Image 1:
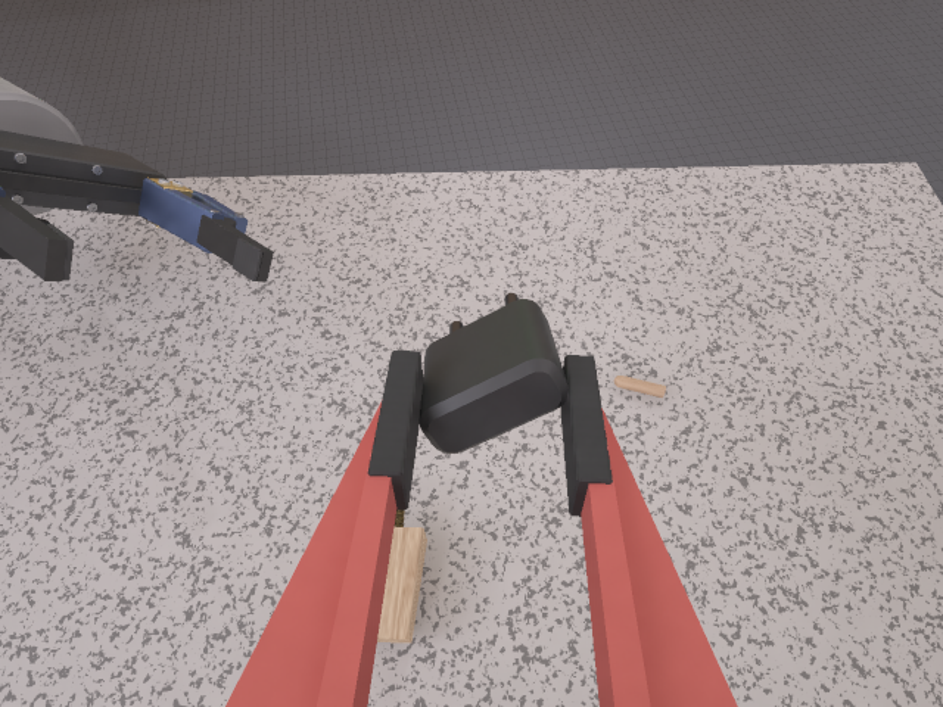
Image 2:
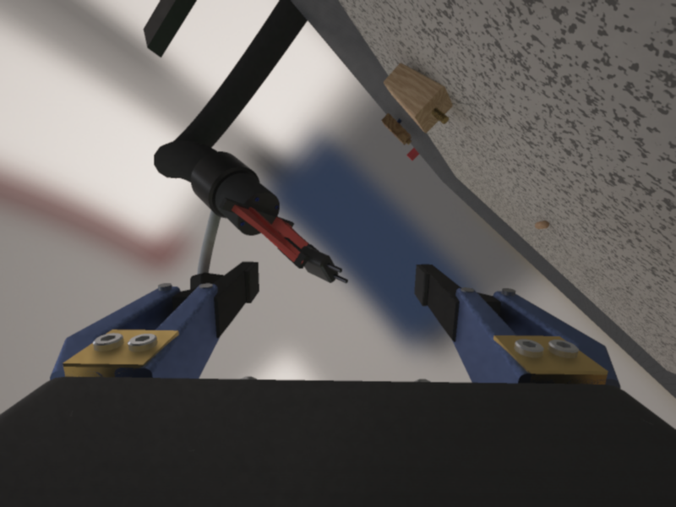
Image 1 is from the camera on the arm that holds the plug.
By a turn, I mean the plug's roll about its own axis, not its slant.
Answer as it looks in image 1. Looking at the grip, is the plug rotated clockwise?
No
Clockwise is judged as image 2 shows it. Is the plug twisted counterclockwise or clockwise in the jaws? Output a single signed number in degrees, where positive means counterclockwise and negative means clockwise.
-29
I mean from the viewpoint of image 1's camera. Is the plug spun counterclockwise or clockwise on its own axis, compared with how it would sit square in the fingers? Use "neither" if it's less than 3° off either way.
Counterclockwise
